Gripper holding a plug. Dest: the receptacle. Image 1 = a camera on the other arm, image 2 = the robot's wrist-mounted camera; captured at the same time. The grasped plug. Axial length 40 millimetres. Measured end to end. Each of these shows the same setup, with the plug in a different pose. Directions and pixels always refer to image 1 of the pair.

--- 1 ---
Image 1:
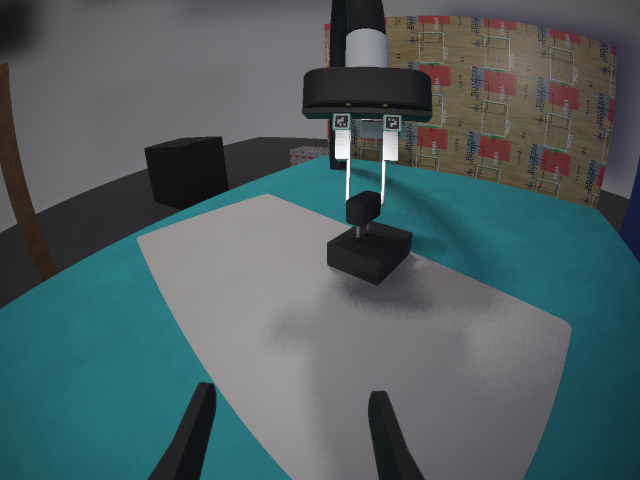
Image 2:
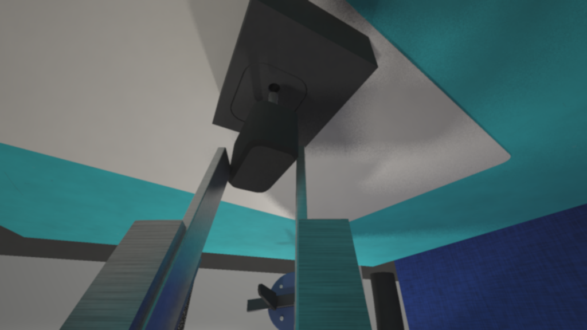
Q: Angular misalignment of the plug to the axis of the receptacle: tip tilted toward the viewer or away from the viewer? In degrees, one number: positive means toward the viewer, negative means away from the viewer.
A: 0.0
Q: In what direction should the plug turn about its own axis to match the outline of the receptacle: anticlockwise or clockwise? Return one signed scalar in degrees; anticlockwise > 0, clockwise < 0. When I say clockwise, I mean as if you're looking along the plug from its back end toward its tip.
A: 0.0
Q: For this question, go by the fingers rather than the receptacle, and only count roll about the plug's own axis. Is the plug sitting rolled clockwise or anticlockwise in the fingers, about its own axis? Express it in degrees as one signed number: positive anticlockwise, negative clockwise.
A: -29.3
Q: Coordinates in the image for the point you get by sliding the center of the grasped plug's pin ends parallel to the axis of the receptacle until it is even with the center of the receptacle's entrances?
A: [362, 237]
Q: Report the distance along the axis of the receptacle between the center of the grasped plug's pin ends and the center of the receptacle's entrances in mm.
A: 4.7 mm

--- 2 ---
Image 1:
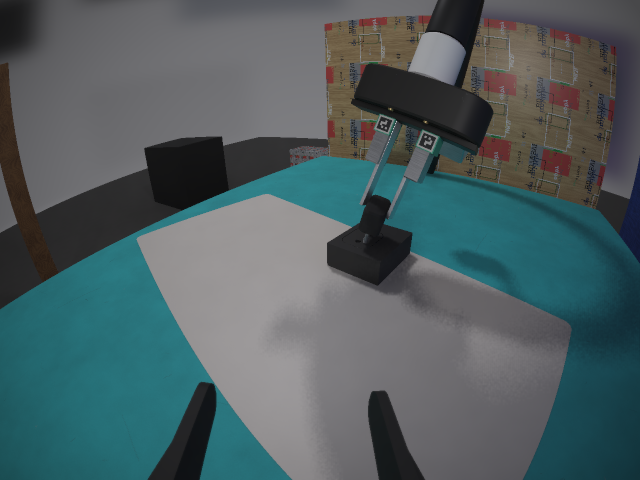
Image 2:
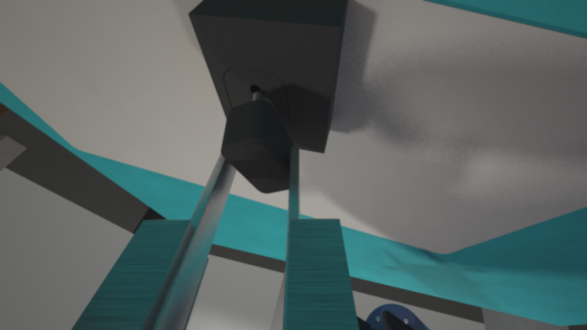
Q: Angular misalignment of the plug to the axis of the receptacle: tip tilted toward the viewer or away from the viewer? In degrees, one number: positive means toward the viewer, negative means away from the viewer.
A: -8.5
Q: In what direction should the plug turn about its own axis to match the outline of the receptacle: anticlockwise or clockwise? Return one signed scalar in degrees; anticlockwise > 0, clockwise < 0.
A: -17.8
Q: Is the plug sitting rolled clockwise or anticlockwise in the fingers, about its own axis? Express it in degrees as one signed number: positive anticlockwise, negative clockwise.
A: 17.7
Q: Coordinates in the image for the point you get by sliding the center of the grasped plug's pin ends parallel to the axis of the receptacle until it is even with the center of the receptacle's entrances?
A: [367, 238]
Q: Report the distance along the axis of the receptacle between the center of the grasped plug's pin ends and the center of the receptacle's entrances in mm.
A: 1.6 mm

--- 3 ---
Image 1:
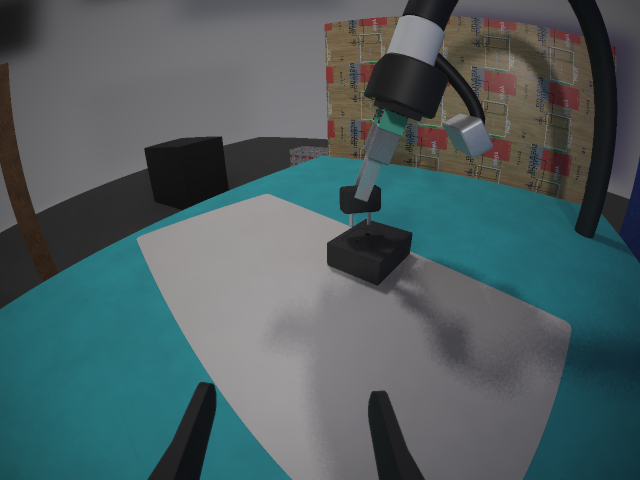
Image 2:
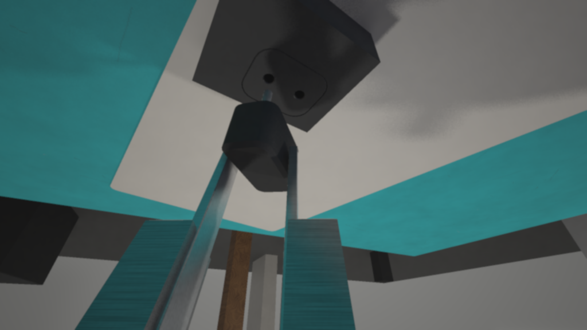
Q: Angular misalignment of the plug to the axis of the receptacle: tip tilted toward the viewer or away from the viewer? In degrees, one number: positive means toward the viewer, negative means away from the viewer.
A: 5.8
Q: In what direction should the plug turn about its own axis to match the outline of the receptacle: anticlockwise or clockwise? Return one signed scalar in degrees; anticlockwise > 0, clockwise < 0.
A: 40.9
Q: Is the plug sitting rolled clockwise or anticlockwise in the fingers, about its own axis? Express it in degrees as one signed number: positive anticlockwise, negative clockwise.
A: 14.2
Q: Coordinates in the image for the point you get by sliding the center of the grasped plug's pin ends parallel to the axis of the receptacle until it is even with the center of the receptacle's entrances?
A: [359, 235]
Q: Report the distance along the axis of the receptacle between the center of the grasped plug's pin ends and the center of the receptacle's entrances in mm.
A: 11.3 mm

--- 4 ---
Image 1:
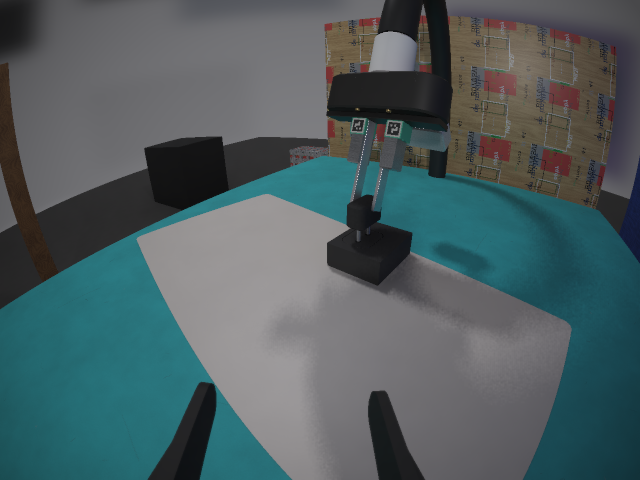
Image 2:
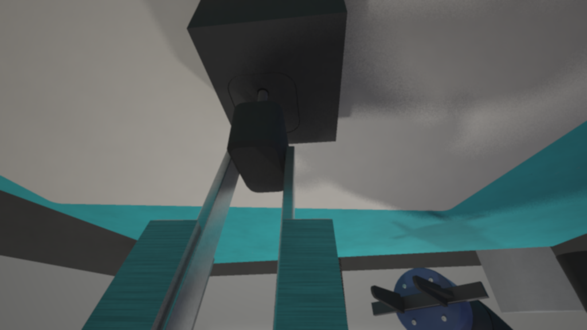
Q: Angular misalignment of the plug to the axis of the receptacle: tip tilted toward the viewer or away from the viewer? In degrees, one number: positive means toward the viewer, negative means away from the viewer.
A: -0.3
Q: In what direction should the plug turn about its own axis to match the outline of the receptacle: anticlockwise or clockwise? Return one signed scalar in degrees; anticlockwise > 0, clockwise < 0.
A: 0.0
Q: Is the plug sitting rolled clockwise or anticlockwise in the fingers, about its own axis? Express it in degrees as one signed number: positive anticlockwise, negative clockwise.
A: 3.3
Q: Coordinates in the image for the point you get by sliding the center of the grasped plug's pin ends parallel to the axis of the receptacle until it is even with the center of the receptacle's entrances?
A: [363, 237]
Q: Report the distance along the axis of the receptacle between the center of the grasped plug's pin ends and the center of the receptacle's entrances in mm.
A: 0.2 mm

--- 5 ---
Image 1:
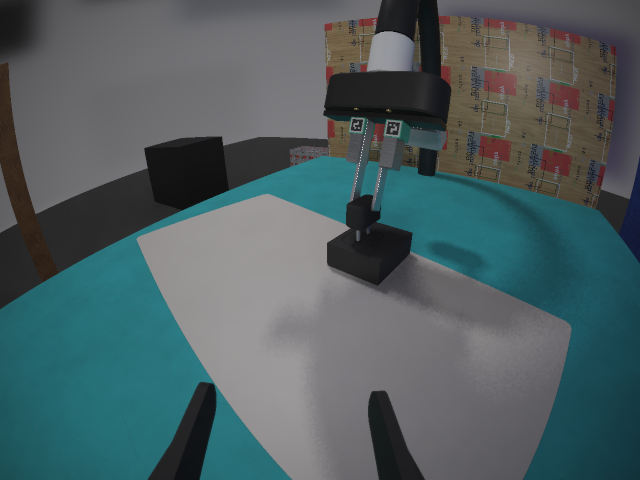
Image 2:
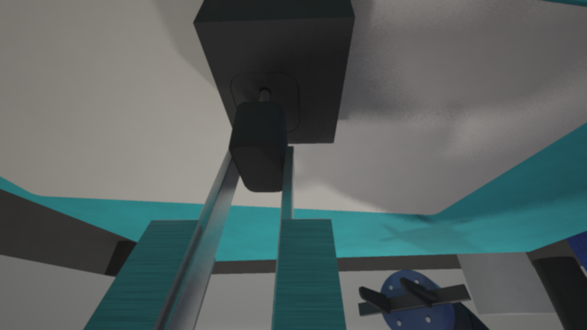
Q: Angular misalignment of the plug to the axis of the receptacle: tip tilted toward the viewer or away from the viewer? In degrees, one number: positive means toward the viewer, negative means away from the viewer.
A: 0.0
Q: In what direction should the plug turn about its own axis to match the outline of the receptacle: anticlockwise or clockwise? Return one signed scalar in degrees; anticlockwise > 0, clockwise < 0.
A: 0.0
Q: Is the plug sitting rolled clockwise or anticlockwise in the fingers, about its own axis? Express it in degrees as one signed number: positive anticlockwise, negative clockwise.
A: 0.0
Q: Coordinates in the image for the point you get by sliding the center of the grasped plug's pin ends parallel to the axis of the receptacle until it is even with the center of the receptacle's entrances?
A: [363, 237]
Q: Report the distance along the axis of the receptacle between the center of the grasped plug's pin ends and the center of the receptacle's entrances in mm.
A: 0.5 mm

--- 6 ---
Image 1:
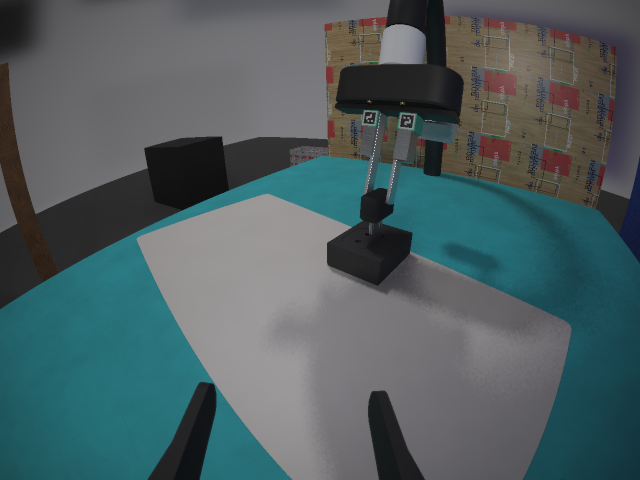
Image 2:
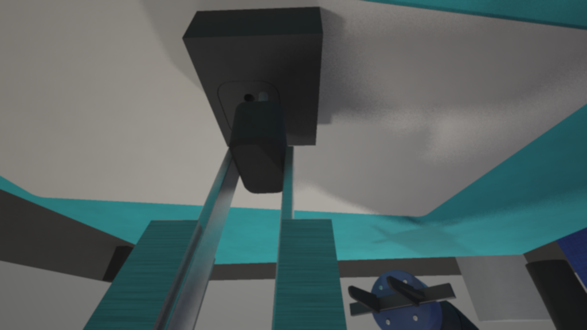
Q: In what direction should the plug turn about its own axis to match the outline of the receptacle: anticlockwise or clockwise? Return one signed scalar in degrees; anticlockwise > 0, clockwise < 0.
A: 0.0
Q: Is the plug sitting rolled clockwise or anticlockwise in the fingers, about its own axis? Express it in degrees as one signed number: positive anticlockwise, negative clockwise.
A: 0.0
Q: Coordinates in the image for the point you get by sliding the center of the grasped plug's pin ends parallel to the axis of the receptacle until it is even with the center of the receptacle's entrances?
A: [374, 237]
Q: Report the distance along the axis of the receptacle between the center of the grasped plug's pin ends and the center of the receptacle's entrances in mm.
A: 7.6 mm
